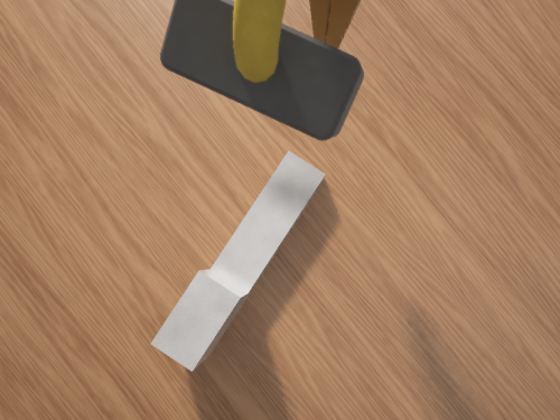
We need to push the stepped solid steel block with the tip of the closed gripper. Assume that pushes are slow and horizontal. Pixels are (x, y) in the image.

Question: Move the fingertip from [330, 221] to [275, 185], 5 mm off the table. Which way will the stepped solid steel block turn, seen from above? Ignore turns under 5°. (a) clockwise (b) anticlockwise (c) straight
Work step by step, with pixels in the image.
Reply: In the image, it goes mostly left.
The center of mass is at [231, 277].
The push's line passes above the center of mass.
Pushing left, above the center of mass, turns it counterclockwise.
Answer: b
